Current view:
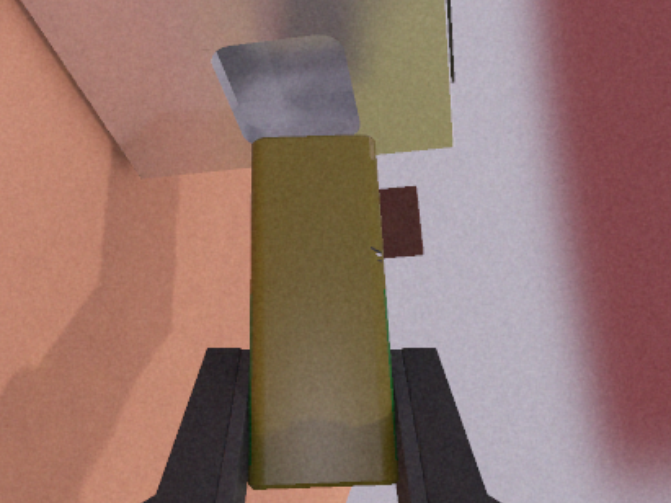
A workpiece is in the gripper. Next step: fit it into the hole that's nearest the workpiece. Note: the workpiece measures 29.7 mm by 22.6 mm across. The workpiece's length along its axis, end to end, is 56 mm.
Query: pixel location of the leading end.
(313, 164)
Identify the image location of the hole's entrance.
(289, 95)
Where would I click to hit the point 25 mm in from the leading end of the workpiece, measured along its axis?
(317, 292)
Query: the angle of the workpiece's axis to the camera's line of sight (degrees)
69
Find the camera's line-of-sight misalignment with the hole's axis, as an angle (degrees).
50
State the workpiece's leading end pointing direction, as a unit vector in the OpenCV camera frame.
[-0.03, -0.90, 0.43]
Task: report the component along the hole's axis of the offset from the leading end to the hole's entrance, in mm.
17.8
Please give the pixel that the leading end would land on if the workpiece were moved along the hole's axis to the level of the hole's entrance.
(314, 95)
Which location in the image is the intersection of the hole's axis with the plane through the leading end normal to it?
(287, 164)
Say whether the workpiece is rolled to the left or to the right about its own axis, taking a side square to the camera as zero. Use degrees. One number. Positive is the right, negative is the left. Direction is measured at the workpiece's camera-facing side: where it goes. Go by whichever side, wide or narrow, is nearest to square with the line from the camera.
0
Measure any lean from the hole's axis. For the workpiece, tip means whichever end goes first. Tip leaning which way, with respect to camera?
Toward the camera.
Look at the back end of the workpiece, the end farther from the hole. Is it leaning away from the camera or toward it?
Away
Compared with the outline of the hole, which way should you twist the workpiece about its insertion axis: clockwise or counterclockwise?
Twist it counterclockwise.
